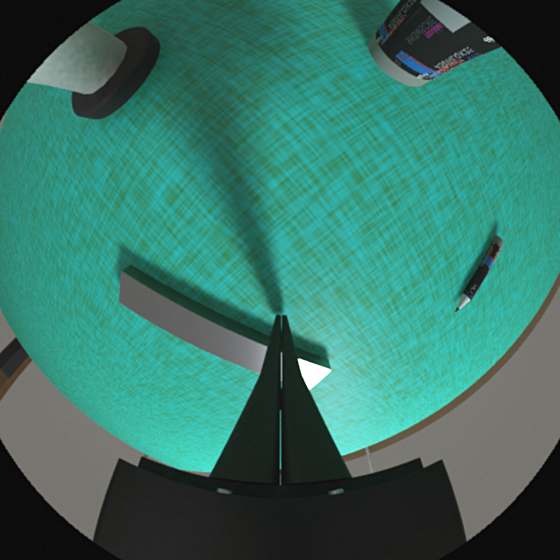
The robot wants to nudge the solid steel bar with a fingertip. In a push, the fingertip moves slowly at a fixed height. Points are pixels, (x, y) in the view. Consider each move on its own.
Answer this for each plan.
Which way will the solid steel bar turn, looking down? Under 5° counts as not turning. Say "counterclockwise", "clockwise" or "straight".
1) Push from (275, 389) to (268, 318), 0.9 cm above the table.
counterclockwise
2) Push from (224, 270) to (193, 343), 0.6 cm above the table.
counterclockwise
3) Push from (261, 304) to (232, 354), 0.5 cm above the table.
clockwise
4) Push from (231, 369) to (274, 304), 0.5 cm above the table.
counterclockwise
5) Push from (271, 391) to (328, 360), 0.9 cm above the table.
counterclockwise
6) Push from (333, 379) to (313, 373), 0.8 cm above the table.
straight
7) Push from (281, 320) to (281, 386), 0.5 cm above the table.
clockwise
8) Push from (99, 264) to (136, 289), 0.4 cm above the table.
straight
